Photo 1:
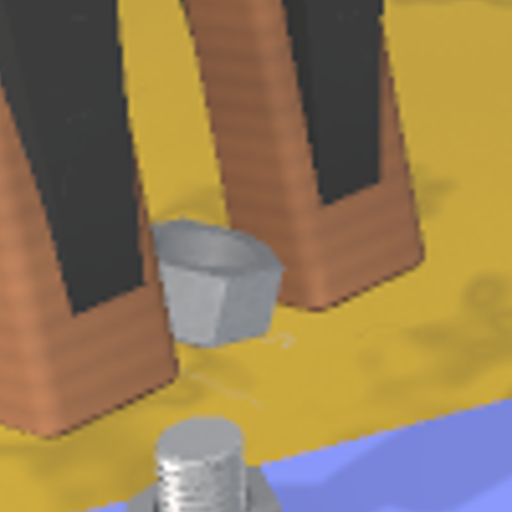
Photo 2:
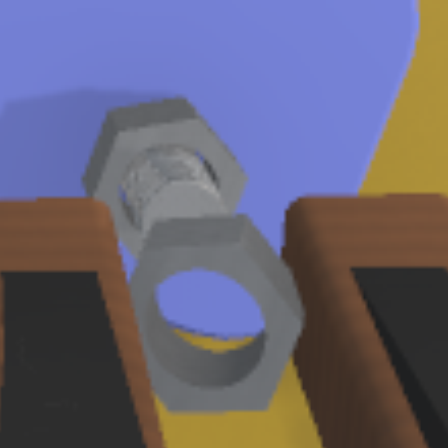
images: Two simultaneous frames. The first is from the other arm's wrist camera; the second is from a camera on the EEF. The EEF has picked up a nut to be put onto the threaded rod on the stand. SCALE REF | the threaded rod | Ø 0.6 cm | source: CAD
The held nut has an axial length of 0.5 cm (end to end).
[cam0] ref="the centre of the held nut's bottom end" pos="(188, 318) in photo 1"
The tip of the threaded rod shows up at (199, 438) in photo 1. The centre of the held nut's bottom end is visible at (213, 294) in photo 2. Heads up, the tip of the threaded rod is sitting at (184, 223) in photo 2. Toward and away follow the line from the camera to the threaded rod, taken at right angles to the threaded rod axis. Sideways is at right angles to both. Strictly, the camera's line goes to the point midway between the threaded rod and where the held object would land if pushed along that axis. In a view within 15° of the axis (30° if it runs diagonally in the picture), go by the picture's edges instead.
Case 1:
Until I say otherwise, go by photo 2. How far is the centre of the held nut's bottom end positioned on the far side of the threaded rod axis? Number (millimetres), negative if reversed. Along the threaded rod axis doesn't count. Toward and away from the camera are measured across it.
0.6
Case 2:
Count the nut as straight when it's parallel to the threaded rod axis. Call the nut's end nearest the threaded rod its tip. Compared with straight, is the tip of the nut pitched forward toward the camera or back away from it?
The tip is pitched back away from the camera.
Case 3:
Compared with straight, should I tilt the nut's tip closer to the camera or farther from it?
Closer to the camera.
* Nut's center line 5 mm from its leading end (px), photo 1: (204, 249)
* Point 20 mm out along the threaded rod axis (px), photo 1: (185, 181)
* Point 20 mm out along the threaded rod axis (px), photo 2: (254, 370)
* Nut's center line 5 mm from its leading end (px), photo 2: (204, 328)
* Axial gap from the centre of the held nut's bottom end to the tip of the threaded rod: 9.3 mm
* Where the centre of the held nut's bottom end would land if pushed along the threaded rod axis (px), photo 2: (184, 232)
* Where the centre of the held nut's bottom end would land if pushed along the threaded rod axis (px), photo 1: (194, 434)
